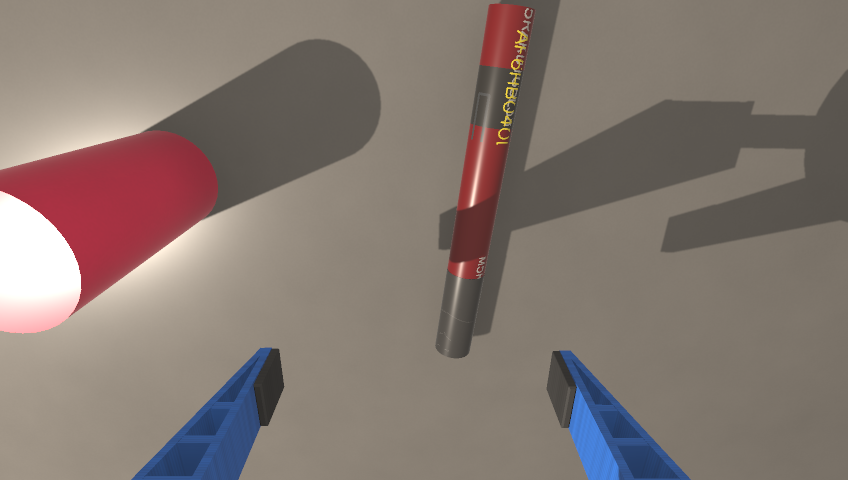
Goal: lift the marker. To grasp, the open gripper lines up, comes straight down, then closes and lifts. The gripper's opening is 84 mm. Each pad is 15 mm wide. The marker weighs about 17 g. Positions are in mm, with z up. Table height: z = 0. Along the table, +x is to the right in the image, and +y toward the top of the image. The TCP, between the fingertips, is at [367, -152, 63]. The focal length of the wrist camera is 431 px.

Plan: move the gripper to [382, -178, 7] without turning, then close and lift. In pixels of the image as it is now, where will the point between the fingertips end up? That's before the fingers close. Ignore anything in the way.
[450, 332]

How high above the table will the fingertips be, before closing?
7 mm

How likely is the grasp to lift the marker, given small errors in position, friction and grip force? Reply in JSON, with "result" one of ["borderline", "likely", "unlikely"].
{"result": "likely"}

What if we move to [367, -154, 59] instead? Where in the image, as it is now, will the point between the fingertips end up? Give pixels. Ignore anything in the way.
[416, 364]

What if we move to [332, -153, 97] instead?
[271, 465]

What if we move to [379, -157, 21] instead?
[445, 309]

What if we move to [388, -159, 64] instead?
[481, 386]

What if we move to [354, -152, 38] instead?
[379, 324]

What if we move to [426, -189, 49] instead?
[572, 420]

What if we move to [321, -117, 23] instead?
[292, 221]
